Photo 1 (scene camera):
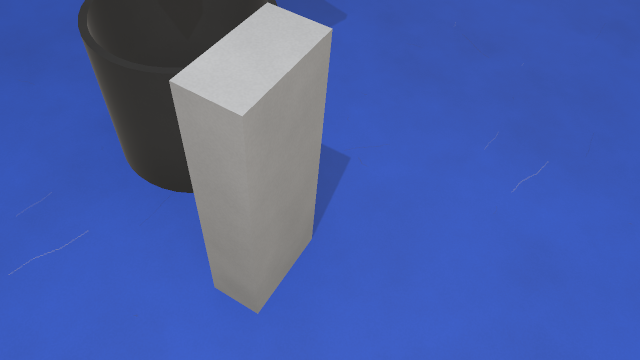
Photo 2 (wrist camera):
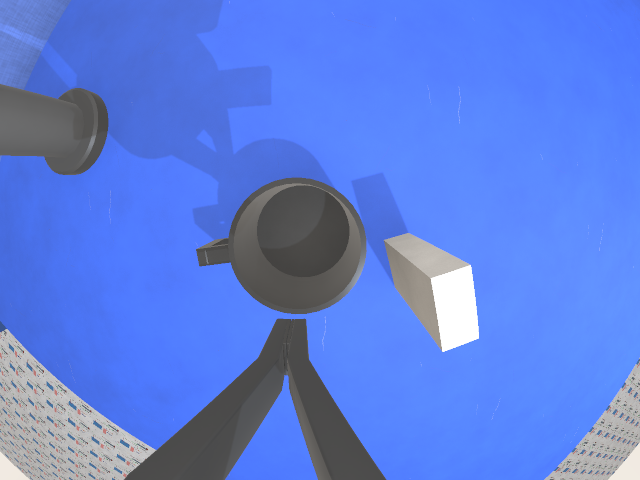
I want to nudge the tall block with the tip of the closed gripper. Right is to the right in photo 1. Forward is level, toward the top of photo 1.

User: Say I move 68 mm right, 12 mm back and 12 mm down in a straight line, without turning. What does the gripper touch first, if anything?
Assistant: Nothing
